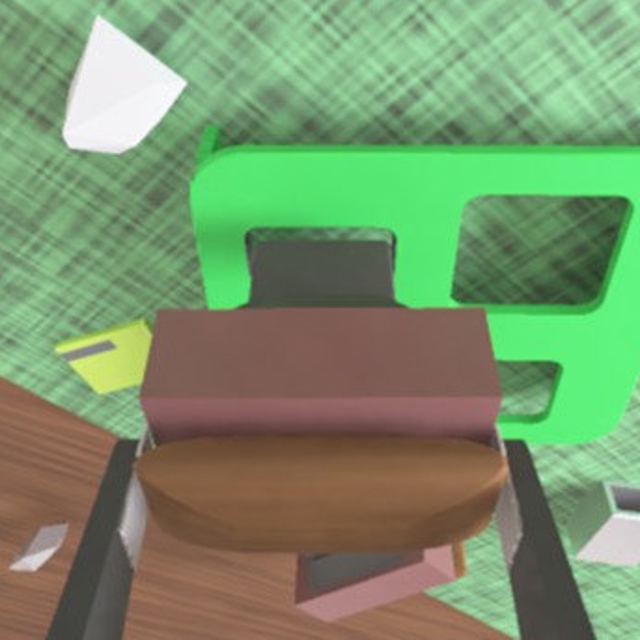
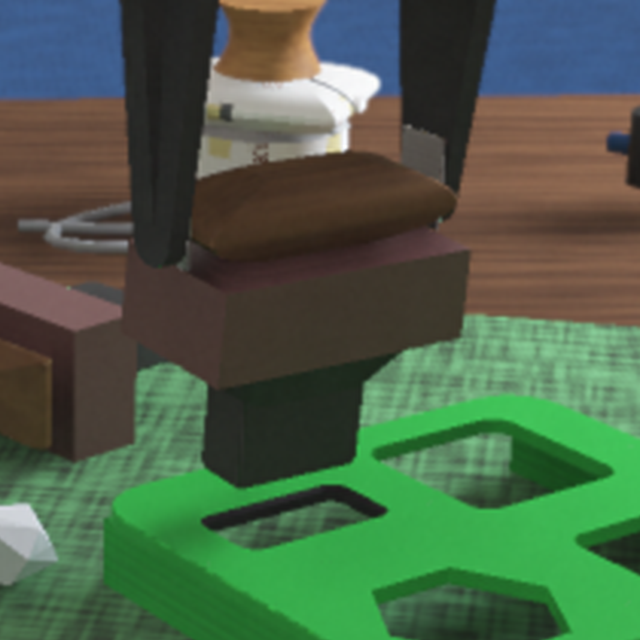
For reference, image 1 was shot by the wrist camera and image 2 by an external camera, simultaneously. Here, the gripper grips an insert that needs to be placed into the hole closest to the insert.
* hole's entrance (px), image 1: (320, 257)
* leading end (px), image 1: (322, 259)
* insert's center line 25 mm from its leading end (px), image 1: (322, 351)
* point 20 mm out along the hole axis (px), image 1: (317, 319)
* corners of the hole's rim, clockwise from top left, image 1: (247, 229), (393, 230), (390, 283), (253, 281)
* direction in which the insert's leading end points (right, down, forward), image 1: [0.01, -0.66, 0.75]
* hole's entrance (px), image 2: (294, 515)
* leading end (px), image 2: (278, 464)
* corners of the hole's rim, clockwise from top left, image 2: (199, 520), (335, 483), (389, 511), (251, 550)
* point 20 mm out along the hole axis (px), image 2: (298, 419)
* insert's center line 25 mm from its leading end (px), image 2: (290, 345)
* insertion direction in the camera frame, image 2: [0.00, 0.92, 0.39]
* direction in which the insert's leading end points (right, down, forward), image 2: [-0.06, 0.91, 0.42]
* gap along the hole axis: 8.1 mm
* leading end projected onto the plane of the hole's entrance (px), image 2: (276, 503)
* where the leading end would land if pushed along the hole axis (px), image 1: (323, 235)
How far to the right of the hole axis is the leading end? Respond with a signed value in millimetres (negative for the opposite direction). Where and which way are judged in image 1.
0.5
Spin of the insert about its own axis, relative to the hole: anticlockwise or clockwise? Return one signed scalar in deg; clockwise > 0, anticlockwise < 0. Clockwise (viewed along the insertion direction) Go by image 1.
0
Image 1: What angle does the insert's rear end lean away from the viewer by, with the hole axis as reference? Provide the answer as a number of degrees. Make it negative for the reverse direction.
3
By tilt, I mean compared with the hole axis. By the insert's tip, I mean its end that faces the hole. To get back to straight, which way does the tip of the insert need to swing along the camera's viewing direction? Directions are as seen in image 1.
Away from the camera
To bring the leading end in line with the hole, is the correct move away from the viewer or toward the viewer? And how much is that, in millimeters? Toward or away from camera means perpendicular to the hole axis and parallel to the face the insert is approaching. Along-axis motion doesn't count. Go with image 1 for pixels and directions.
6.8 mm away
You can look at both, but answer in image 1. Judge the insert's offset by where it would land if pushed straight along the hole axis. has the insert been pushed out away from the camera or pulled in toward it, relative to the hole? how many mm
pulled in toward the camera, 6.8 mm
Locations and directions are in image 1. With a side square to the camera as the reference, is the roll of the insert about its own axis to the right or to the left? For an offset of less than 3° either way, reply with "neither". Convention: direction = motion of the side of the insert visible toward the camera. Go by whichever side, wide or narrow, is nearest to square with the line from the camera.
neither
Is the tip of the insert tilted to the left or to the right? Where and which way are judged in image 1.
The tip is tilted to the left.
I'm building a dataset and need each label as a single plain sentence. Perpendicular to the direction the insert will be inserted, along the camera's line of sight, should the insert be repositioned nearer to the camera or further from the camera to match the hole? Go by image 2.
It should be repositioned nearer to the camera.
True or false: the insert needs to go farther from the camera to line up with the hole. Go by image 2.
False
